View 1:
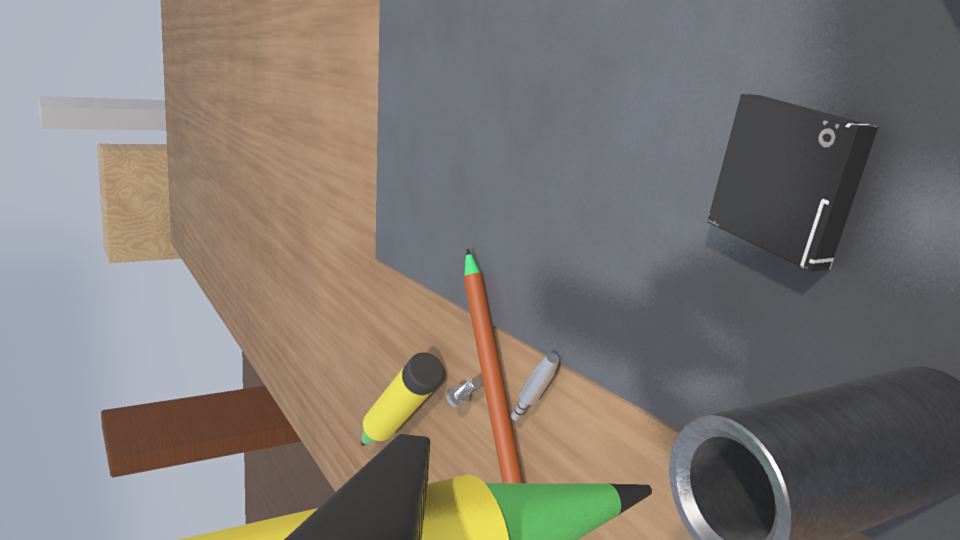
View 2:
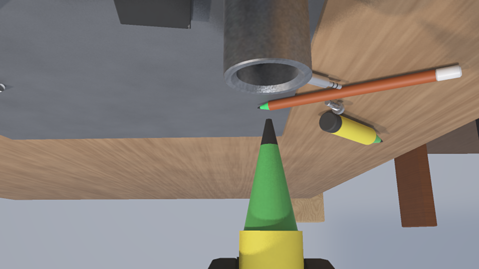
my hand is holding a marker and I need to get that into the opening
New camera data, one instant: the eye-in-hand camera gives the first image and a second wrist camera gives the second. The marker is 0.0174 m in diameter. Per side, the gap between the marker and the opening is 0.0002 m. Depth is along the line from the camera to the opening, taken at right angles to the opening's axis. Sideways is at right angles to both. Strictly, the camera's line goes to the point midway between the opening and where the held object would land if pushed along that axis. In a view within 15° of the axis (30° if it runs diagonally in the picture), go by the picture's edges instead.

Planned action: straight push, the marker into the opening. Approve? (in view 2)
Not yet. Shift the marker 6.7 mm toward the camera. Then guide it straight in.
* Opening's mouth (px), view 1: (722, 493)
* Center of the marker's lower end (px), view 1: (648, 489)
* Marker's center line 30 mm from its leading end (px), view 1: (490, 532)
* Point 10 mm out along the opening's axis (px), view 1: (677, 507)
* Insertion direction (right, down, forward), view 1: [0.87, -0.08, 0.49]
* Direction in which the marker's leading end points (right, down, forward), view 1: [0.87, -0.06, 0.49]
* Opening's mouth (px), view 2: (267, 79)
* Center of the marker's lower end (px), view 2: (268, 119)
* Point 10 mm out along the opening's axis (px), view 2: (268, 112)
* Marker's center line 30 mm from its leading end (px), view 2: (270, 223)
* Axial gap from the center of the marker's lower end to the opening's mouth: 10.0 mm
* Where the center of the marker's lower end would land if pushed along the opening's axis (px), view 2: (268, 88)
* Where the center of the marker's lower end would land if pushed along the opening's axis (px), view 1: (692, 476)
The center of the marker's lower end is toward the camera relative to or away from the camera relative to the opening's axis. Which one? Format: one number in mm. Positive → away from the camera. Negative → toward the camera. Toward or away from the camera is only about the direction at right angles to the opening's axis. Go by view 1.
5.5
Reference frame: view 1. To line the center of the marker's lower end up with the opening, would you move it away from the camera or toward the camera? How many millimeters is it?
Toward, 5.5 mm
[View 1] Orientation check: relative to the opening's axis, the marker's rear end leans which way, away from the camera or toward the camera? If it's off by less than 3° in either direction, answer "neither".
neither
